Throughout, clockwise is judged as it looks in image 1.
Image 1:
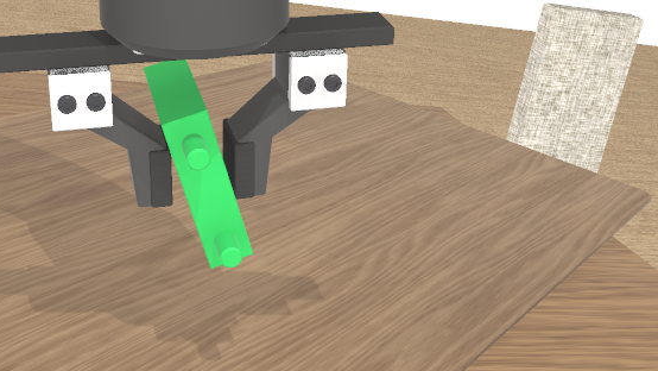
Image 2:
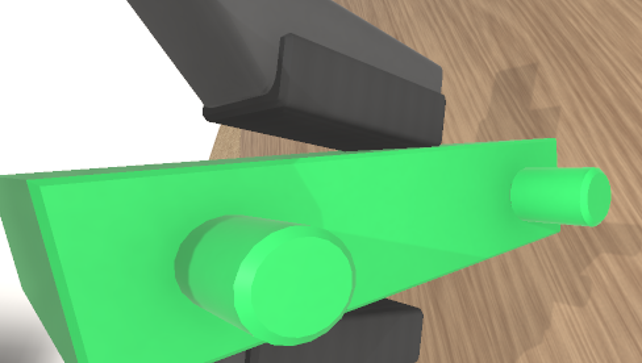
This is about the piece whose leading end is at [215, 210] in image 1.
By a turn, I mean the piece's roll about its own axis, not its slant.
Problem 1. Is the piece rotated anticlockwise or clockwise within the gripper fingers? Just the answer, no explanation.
Anticlockwise
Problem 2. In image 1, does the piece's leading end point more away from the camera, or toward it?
Toward
